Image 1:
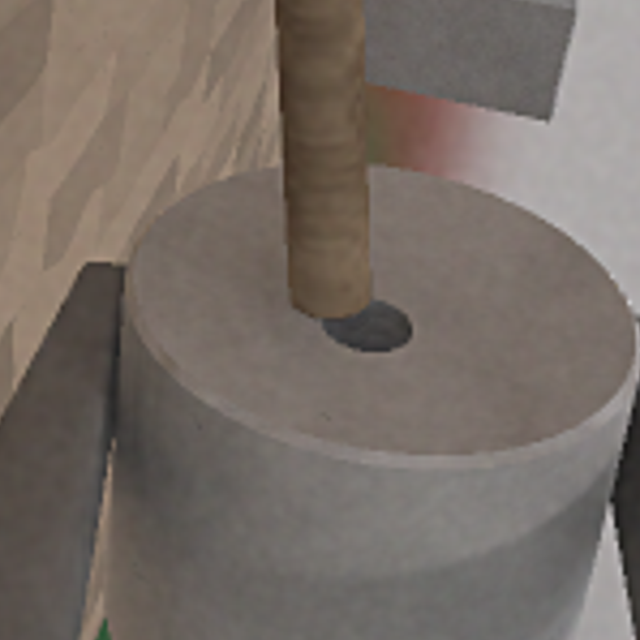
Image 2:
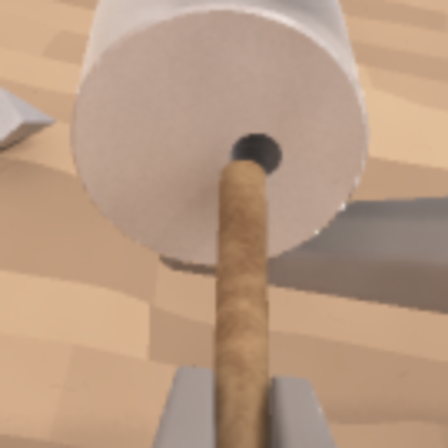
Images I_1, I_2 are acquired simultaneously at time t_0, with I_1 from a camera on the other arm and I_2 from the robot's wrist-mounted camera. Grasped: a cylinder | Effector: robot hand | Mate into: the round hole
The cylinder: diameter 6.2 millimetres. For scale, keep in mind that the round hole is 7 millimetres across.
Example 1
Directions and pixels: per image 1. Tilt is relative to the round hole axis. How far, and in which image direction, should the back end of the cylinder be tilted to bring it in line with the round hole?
8° to the right

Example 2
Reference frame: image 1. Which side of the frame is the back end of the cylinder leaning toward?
Left

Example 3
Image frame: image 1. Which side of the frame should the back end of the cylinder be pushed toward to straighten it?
Right

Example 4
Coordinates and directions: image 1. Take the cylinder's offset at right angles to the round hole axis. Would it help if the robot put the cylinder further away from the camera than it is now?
No

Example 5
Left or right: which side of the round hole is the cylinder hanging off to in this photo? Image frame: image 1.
left

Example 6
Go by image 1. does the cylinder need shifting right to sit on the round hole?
yes
